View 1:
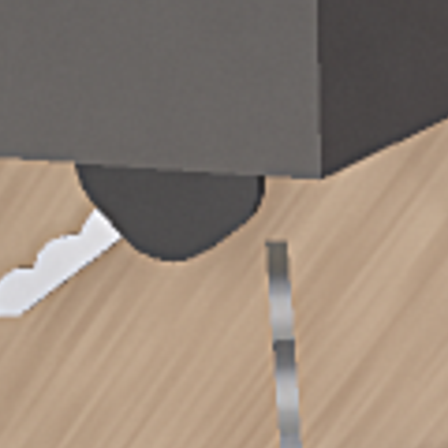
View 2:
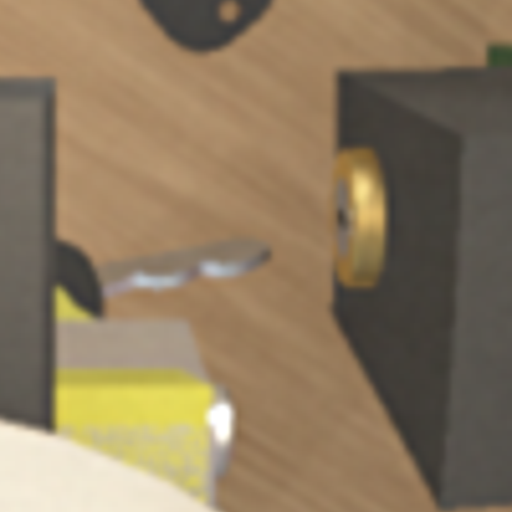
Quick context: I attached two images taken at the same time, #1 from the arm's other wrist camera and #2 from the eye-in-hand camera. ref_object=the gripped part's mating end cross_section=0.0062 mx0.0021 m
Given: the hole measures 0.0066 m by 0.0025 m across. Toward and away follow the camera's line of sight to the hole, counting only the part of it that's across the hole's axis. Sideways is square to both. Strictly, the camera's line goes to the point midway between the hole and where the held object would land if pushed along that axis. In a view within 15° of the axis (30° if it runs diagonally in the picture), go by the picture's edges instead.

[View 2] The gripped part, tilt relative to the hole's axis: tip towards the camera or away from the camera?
away
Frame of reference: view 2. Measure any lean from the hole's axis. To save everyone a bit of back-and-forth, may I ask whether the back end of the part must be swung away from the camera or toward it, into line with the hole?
Away
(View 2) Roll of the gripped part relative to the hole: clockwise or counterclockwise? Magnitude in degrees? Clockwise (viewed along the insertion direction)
20° clockwise
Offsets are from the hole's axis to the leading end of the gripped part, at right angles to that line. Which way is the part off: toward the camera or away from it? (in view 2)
Away from the camera, 1.3 mm.
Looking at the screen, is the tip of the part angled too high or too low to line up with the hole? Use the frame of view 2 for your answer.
Too high
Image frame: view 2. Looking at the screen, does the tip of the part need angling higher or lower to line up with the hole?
Lower
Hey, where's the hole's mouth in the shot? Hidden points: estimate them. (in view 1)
(226,132)
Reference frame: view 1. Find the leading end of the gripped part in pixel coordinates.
(276,240)
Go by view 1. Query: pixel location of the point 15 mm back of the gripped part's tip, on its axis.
(286,382)
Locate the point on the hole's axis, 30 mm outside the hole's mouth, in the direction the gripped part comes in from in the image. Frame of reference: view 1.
(240,407)
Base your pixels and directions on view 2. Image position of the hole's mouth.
(342,218)
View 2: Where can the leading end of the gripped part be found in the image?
(268,250)
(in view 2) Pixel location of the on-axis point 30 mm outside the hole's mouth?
(139,223)
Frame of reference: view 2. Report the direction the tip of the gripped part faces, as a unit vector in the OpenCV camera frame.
[0.98, -0.16, 0.13]
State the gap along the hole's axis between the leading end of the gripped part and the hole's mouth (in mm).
11.0
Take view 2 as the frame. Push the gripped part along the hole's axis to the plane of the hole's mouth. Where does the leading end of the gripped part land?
(341,248)
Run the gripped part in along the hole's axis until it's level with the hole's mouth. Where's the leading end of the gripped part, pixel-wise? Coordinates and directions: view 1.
(272,135)
